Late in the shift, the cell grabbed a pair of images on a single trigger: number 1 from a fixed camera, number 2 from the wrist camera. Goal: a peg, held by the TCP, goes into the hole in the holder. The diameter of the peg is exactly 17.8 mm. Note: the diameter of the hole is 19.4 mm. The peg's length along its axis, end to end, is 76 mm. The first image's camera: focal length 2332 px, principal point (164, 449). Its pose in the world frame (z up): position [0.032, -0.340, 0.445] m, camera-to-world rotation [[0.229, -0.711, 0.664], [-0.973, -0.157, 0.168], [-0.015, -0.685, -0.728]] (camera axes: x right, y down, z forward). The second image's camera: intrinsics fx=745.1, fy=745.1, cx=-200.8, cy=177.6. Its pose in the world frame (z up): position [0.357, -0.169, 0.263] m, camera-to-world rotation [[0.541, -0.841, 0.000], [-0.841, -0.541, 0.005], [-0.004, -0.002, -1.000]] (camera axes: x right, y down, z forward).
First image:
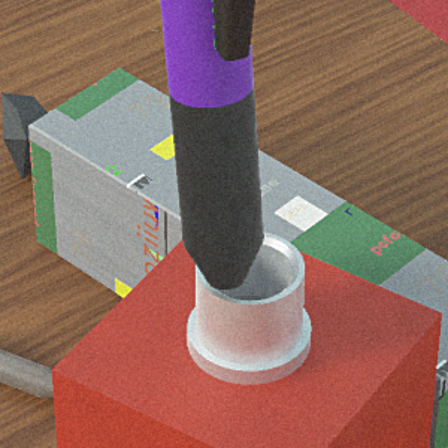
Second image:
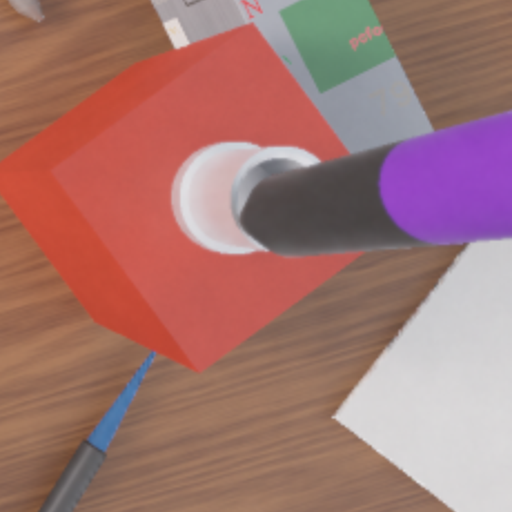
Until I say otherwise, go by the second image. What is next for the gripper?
Swing the peg's back end 9° down in the image, pivoting on its tip. Move the peg 5.0 mm up in the image and 7.0 mm away from the camera. Then guide it straight in.
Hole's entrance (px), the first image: (250, 267)
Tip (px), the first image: (226, 279)
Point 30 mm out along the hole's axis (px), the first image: (251, 163)
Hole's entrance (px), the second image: (283, 199)
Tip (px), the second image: (258, 220)
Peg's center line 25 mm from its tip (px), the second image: (334, 206)
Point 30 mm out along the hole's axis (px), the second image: (386, 204)
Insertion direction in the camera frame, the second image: [0.00, 0.00, 1.00]
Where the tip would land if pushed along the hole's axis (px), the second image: (251, 219)
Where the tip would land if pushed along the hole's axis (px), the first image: (226, 287)
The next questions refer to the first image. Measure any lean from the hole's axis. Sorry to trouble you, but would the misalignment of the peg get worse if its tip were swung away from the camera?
No
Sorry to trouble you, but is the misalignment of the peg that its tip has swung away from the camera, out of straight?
No
